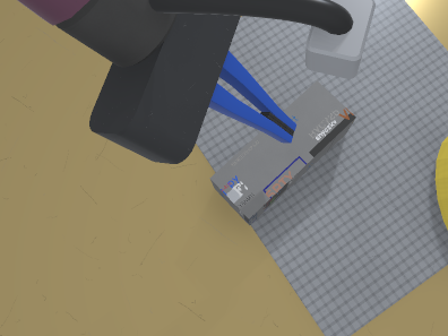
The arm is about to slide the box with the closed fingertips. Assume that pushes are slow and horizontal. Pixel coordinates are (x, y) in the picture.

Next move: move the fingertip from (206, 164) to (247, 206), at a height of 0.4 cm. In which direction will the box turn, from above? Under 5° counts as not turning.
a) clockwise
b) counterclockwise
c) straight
b
